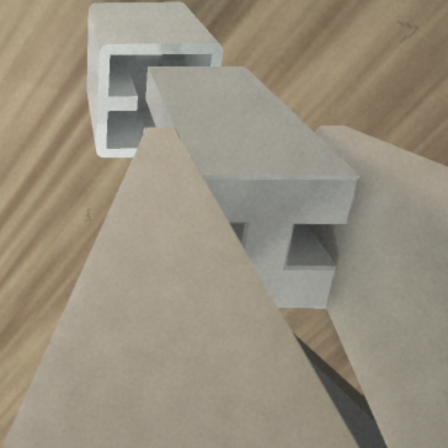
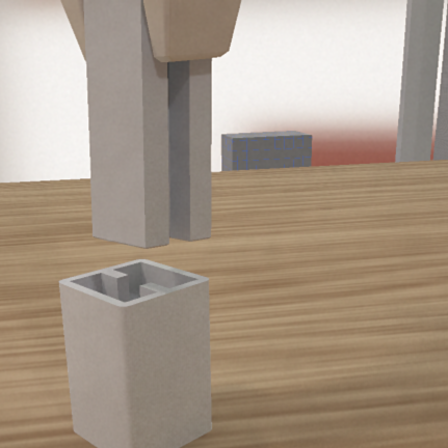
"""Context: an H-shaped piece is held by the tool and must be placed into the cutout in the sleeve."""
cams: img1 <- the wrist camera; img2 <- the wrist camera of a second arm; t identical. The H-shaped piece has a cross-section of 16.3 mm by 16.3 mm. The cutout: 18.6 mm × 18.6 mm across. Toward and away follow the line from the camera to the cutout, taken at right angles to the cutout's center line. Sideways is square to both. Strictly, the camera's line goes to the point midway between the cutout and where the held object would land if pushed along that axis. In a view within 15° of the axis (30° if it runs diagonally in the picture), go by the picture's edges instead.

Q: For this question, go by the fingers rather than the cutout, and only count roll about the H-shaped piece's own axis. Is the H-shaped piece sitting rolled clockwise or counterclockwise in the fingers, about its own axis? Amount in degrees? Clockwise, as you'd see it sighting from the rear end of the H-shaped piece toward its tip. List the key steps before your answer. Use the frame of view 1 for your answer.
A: Across its tip, its midline runs from (144, 112) to (237, 112)
Square in the fingers, that would run from (144, 112) to (237, 112)
So it's rolled about 0°
Answer: 0°

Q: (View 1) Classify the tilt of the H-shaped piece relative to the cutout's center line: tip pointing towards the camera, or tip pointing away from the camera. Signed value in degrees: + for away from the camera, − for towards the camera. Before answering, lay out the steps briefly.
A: Tip at (191, 112)
30 mm back along its center line: (229, 181)
If it were straight, that would be at (236, 195)
The difference has a component of 15.2 px towards the camera
At about 6.36 px/mm, that's 15.2 / 6.36 = 2.4 mm
Its rear end leans asin(2.4 / 30) = 5° that way, so its tip points away from the camera
Answer: 5
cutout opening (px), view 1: (156, 103)
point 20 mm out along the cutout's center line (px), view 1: (175, 147)
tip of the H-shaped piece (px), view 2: (151, 238)
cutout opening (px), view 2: (133, 280)
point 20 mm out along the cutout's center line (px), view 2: (127, 181)
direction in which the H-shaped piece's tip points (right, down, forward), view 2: [0.00, 0.97, 0.24]
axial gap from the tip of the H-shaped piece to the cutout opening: 9.1 mm
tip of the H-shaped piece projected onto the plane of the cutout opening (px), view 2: (153, 283)
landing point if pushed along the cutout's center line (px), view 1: (181, 94)

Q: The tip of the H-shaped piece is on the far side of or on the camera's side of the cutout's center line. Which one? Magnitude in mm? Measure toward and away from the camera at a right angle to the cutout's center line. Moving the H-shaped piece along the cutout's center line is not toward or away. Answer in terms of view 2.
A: 2.5 mm to the camera's side

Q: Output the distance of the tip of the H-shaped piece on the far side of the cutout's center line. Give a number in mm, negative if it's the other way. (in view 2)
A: -2.5

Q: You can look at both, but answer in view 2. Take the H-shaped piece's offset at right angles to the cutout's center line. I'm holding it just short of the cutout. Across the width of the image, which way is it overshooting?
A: To the right.

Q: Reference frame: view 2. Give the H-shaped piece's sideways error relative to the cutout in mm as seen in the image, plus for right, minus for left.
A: +4.0 mm
